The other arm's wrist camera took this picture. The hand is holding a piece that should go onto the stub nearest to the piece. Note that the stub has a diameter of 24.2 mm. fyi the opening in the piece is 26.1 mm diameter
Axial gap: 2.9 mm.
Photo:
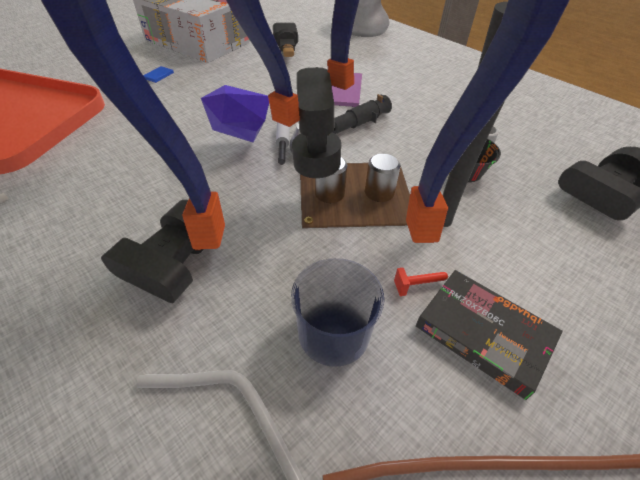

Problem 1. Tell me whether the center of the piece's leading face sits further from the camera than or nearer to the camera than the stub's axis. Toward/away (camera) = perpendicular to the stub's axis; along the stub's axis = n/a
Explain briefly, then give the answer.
Lower end at (317, 163), stub at (331, 162)
Gap along the axis ≈ 2.9 mm
Pushed straight on, it lands at (317, 166)
Its miss has a component of 4.6 px nearer to the camera
Scale that way ≈ 0.82 px/mm
Offset = 4.6 / 0.82 = 5.6 mm
Final answer: nearer
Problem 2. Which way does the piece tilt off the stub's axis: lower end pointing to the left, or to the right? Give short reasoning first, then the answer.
Lower end at (317, 163)
50 mm back along its center line: (314, 100)
If it were straight, that would be at (318, 100)
The difference has a component of 3.8 px to the left
At about 1.56 px/mm, that's 3.8 / 1.56 = 2.4 mm
Its top leans asin(2.4 / 50) = 3° that way, so its lower end points to the right
Final answer: right
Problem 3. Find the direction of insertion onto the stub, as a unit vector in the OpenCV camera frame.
[-0.02, 0.68, 0.74]
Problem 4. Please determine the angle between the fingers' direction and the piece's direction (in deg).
2 degrees
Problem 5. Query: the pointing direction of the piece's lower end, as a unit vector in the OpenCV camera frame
[0.03, 0.67, 0.74]
